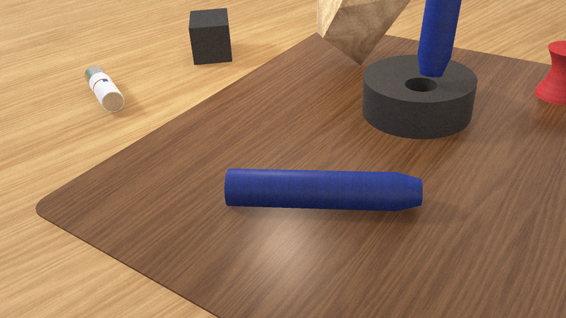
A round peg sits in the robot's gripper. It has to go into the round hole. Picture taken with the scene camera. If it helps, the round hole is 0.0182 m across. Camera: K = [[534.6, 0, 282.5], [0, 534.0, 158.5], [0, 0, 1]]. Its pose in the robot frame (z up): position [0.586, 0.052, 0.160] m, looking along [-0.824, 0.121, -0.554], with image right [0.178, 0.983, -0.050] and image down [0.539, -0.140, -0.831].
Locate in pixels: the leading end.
(430, 74)
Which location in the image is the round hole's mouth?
(421, 84)
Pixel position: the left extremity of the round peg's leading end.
(419, 73)
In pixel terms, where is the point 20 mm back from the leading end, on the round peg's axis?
(437, 38)
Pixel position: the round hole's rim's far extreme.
(421, 77)
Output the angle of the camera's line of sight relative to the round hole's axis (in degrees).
64
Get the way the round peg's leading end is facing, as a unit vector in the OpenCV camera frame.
[-0.05, 0.91, 0.41]
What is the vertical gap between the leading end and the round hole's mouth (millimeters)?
7.3
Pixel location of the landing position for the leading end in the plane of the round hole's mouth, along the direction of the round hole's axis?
(429, 86)
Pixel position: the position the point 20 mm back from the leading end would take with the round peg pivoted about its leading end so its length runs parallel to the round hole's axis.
(434, 40)
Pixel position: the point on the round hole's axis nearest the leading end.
(422, 72)
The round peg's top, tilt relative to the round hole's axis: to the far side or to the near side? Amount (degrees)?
11° to the far side
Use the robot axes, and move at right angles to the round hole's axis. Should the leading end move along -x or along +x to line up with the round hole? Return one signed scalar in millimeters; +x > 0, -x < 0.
-3.5
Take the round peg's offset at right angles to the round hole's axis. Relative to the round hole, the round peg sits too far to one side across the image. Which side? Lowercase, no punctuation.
right
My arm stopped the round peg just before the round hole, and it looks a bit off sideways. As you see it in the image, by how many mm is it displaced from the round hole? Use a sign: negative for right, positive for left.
-4.7 mm
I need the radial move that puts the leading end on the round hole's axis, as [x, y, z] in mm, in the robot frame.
[-3.5, -3.6, 0.0]
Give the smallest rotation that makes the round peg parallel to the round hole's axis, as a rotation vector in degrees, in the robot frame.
[8, 8, 0]
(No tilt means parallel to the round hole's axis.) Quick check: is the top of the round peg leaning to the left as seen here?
No.
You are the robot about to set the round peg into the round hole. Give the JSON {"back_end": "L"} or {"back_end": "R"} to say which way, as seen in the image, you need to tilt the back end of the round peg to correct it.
{"back_end": "L"}
